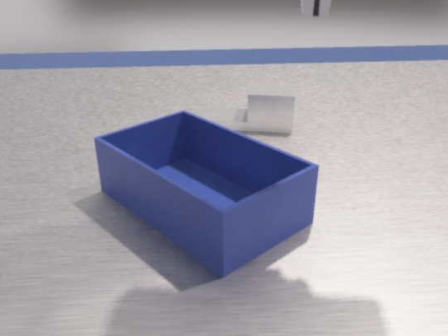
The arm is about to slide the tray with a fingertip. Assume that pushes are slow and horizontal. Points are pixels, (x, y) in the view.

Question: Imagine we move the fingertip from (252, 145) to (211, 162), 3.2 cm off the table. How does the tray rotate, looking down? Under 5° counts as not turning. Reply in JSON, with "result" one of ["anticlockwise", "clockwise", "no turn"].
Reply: {"result": "anticlockwise"}
